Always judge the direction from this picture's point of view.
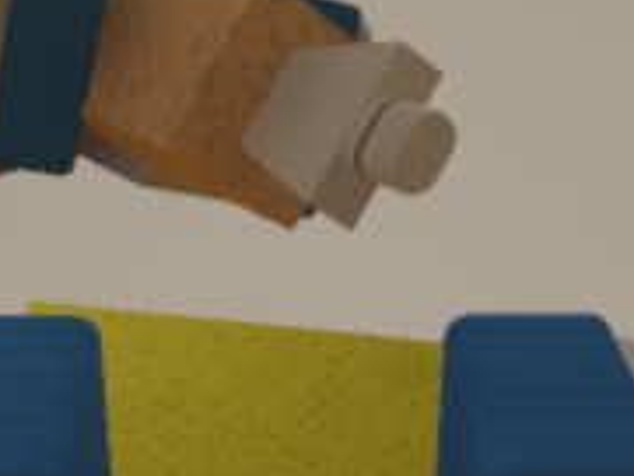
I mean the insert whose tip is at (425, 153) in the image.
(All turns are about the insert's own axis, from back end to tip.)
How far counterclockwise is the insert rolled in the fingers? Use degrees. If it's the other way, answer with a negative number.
-20

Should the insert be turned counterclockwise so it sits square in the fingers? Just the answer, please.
yes
